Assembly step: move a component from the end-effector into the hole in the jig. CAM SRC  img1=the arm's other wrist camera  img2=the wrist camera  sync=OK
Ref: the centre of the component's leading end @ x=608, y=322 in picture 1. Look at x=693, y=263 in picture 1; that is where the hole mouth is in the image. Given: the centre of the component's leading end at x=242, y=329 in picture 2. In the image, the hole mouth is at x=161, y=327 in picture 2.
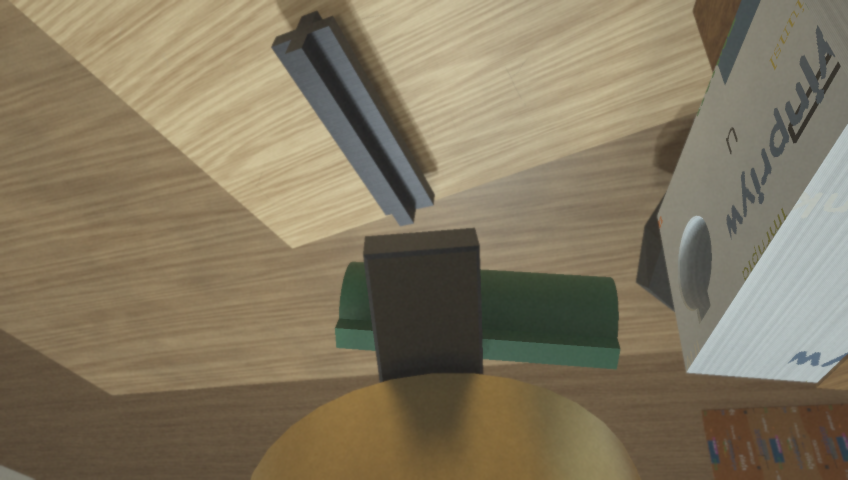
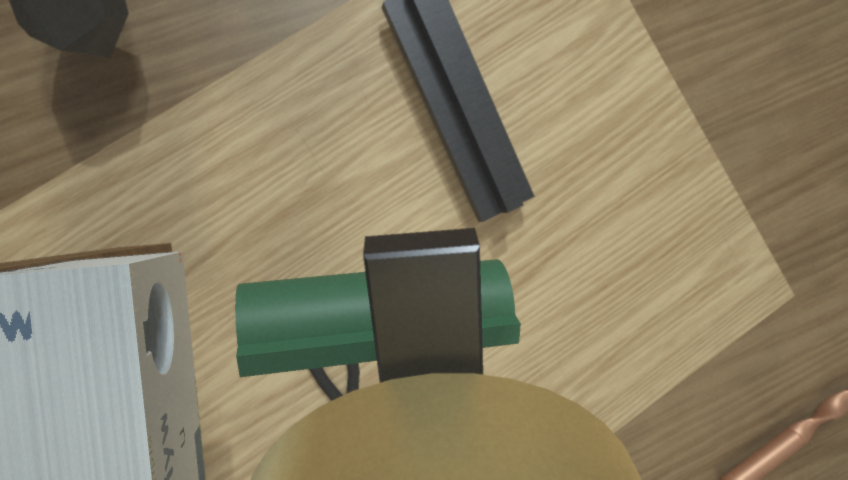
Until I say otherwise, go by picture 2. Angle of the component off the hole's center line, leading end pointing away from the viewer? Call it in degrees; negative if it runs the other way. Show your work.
If it were straight, the component would be seen about 83° from end-on
It's seen about 83° from end-on
Its tail end leans 83 - 83 = 0°
So: 0
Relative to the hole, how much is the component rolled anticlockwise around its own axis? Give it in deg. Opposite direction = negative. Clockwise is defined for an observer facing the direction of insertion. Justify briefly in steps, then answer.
Across its leading end, its midline runs from x=236, y=290 to x=248, y=365
Matched to the hole, that would run from x=238, y=284 to x=247, y=374
So it's rolled about 24° anticlockwise
So: +24
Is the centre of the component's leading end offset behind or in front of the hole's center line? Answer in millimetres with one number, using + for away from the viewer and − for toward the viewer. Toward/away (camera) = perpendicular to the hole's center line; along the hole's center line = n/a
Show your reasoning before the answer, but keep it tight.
Picture 2: leading end at x=242, y=329, hole at x=161, y=327
Picture 1: leading end at x=608, y=322, hole at x=693, y=263
Let g be the gap along the axis, d the offset away from picture 2's camera, and s the offset downward in picture 2
s ≈ 2.6 mm
In picture 2 it looks 17.1 mm out along the axis: 0.97 g + 0.25 d = 17.1
In picture 1 it looks 15.1 mm across the axis (down is positive): -0.87 d - 0.49 s = 15.1
Solving: g = 22.5 mm, d = -18.8 mm
So: -18.8
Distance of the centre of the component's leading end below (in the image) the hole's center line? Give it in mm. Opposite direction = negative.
+2.6
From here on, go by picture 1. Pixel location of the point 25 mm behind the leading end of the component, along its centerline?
x=502, y=314
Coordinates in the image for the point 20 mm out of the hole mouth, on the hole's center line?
x=612, y=258
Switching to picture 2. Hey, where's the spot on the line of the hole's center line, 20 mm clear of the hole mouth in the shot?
x=242, y=318
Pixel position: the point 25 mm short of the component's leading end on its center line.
x=350, y=317
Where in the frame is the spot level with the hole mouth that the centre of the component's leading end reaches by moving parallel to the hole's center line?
x=140, y=340
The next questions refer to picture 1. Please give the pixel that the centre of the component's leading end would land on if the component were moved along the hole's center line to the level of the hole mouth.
x=707, y=328
